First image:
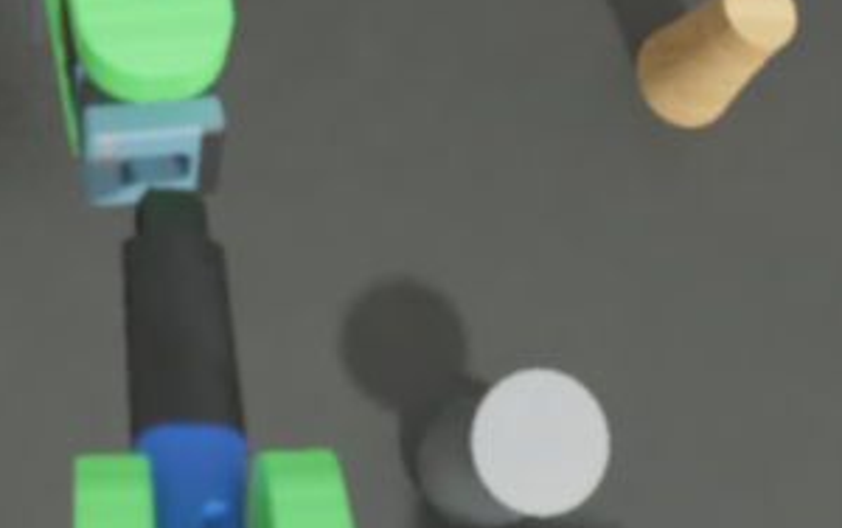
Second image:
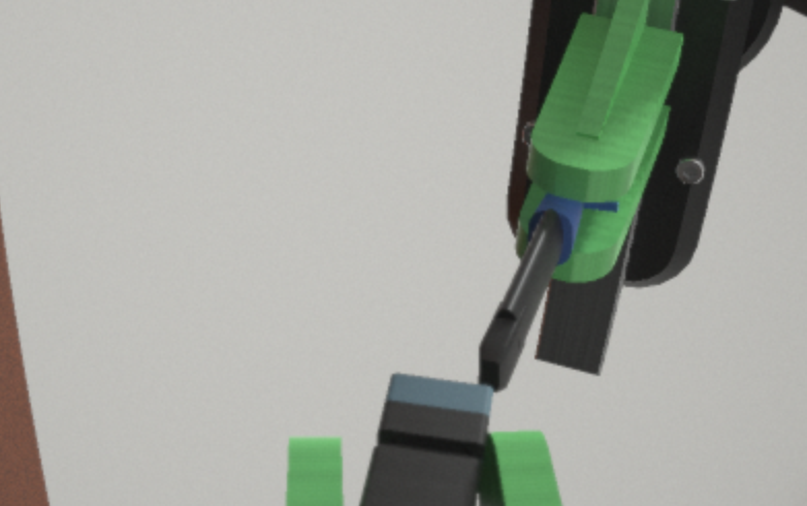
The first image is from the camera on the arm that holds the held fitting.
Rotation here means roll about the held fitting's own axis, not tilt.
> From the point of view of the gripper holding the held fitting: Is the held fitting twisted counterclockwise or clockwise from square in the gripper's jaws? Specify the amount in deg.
6.0° clockwise
